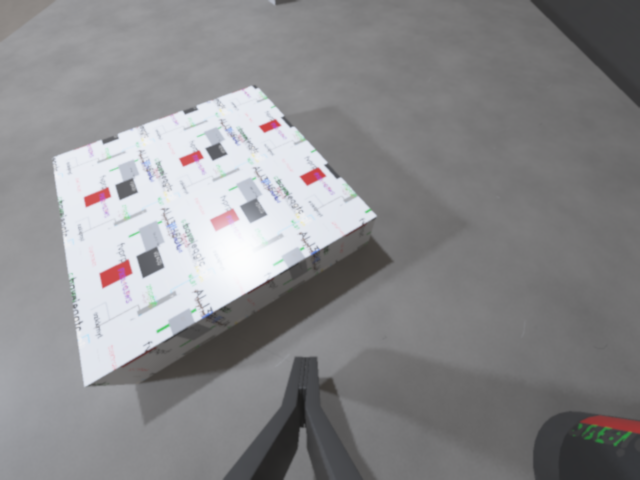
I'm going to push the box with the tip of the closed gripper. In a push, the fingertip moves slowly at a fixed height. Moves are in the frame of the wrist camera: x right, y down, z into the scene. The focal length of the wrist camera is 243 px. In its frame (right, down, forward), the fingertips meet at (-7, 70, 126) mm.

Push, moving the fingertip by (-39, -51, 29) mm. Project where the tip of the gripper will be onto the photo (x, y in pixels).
(248, 269)

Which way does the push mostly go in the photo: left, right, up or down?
up

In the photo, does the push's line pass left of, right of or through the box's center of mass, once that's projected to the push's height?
Through it

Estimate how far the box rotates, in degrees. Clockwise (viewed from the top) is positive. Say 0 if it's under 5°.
0
